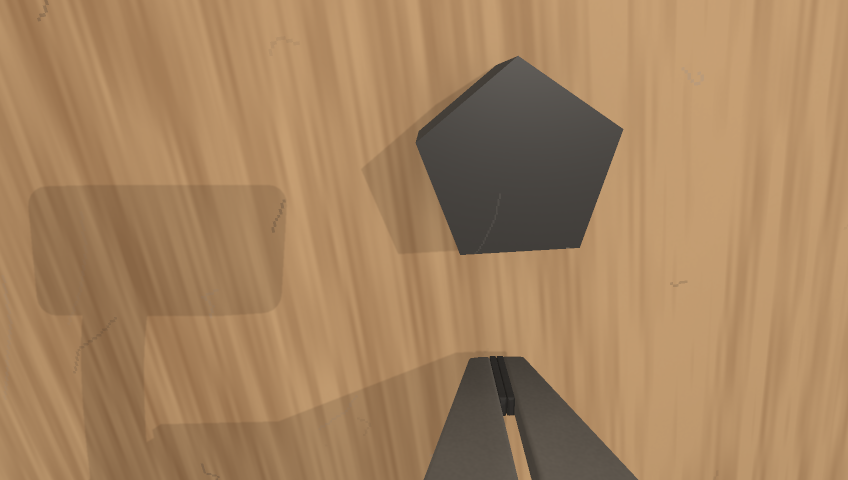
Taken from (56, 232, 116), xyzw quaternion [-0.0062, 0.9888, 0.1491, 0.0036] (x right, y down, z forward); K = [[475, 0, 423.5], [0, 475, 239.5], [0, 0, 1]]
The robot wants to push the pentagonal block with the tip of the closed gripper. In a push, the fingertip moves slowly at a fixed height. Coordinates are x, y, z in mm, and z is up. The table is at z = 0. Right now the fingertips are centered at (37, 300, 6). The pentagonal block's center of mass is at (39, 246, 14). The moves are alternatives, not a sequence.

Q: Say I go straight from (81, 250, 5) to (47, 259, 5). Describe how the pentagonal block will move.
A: It slides, and turns counterclockwise by about 40° (seen from above).

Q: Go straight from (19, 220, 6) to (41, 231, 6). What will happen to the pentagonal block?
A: It slides, and turns counterclockwise by about 30° (seen from above).

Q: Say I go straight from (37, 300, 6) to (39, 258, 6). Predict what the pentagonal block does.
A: It slides along with almost no turn.

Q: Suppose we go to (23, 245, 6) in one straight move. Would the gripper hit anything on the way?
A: Yes.

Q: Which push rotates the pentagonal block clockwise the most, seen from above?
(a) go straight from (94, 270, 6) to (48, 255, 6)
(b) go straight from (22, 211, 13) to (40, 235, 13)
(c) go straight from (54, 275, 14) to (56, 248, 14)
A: (c)
